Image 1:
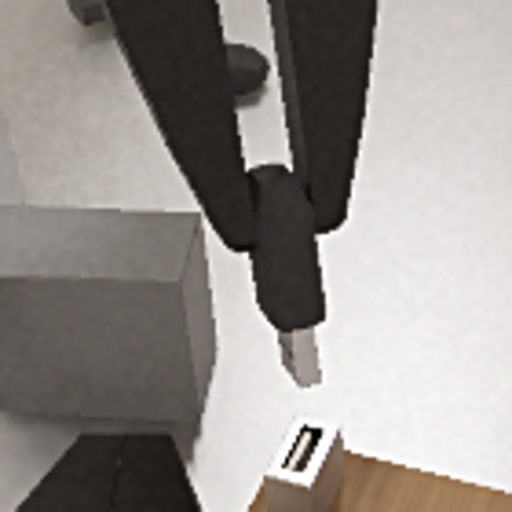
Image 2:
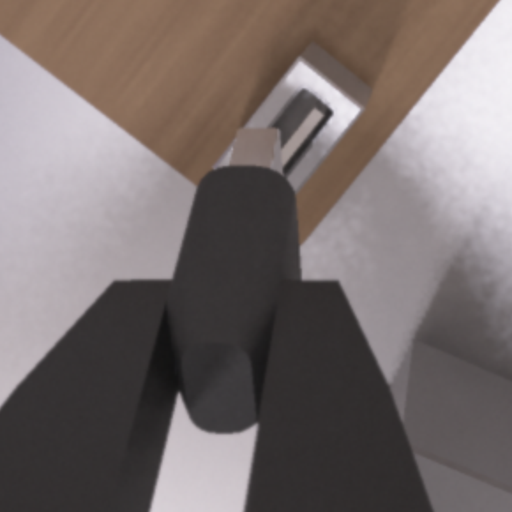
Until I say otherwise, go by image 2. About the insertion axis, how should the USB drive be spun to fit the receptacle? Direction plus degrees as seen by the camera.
CW 39°
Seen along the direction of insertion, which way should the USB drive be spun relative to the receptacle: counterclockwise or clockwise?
It should be spun clockwise.
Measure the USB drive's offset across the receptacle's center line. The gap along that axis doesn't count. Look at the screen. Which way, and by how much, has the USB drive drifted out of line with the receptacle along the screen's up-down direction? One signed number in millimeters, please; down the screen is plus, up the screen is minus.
+0.7 mm
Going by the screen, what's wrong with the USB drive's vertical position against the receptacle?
It's low
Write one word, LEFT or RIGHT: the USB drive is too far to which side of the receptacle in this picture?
LEFT
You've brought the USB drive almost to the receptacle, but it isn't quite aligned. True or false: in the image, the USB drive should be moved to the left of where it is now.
False
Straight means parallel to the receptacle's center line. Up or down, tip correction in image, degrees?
Down 19°
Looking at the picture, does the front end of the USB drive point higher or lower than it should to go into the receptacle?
higher
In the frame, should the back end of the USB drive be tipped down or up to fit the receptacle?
up
